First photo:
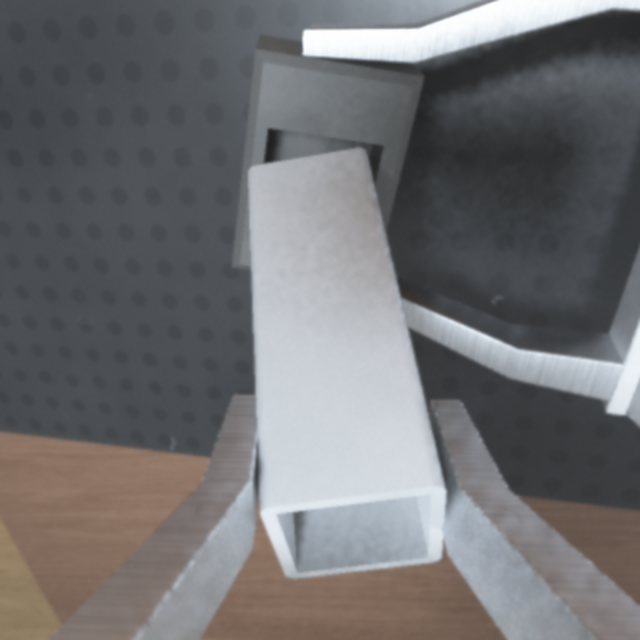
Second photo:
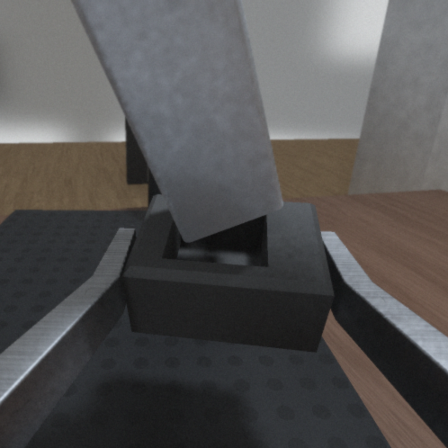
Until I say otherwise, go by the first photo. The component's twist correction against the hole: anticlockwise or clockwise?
The twist correction is clockwise.

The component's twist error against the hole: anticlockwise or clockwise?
The twist error is anticlockwise.

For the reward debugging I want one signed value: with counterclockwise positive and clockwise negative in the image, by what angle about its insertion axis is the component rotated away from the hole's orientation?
17.7°

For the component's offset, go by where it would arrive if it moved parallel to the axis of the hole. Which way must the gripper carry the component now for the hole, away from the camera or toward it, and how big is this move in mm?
Away from the camera, 1 mm.

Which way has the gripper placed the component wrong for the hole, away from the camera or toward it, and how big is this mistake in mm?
Toward the camera, 1 mm.

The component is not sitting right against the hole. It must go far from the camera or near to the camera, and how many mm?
Far from the camera, by 1 mm.

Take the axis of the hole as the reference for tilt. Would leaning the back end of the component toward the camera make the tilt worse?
No

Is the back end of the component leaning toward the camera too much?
No

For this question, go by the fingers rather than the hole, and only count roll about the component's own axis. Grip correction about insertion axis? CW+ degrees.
+8.6°

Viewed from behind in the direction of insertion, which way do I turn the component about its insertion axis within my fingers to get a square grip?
Clockwise

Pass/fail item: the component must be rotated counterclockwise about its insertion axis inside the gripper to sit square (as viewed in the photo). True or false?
False

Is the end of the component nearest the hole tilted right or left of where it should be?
left

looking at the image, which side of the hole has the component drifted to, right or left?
left

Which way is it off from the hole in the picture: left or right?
Left

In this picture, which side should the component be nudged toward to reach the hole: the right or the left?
It should be nudged toward the right.
